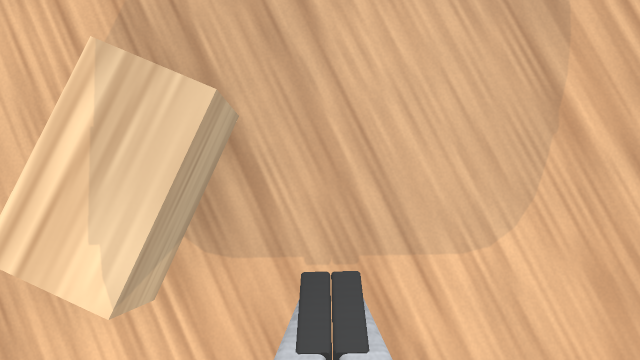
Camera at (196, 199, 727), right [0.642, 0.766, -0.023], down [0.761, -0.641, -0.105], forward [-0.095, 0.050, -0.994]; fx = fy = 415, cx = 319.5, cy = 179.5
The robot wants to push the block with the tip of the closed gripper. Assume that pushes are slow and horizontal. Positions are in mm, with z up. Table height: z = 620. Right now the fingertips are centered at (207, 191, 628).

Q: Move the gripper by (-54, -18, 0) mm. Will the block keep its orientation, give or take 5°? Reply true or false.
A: false

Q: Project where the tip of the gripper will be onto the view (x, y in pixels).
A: (132, 157)

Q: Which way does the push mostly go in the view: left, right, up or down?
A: left

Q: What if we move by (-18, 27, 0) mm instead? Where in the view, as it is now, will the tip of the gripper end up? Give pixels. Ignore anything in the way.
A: (367, 152)

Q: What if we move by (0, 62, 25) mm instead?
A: (592, 78)
